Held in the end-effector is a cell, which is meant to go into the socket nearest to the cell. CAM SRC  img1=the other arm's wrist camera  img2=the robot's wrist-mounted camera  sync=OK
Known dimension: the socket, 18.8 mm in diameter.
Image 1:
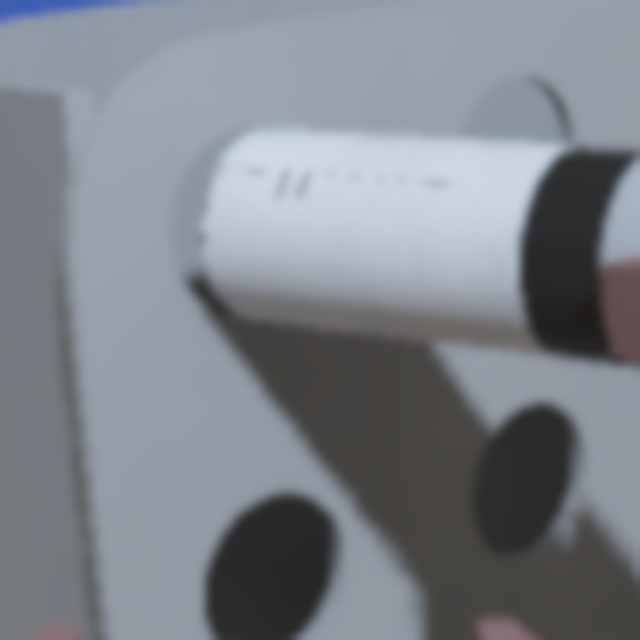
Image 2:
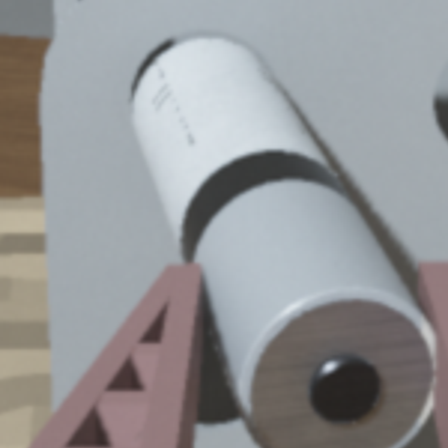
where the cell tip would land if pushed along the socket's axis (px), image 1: (248, 222)
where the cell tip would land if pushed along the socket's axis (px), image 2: (205, 101)
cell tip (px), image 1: (260, 224)
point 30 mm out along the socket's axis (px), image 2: (196, 207)
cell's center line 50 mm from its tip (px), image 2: (301, 301)
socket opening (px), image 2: (205, 101)
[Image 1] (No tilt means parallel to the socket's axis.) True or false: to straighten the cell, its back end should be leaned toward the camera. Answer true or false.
true
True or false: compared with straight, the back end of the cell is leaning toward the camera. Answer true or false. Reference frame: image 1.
false
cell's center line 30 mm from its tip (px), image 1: (526, 248)
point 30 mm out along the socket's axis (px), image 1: (463, 263)
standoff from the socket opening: 1.9 mm
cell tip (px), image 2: (205, 107)
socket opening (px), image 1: (248, 222)
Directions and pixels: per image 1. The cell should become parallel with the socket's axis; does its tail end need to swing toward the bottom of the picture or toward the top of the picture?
down
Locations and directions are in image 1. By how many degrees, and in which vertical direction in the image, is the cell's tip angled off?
4.4° down
